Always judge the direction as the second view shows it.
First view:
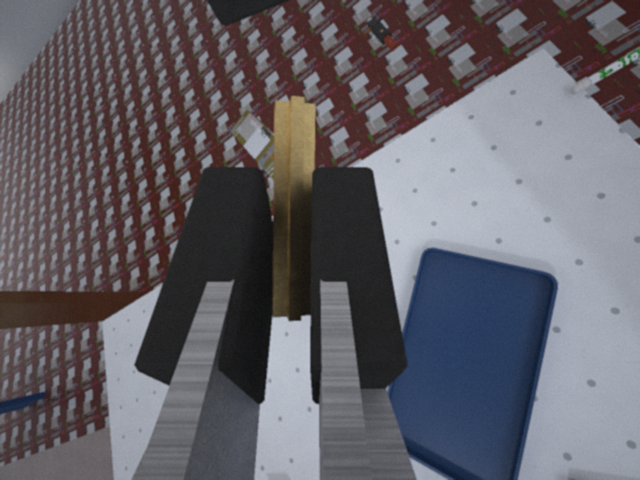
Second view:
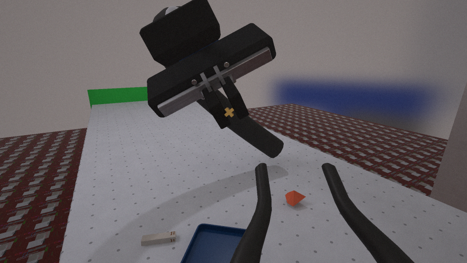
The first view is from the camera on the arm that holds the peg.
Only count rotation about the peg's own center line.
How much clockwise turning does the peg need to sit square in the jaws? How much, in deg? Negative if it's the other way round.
13
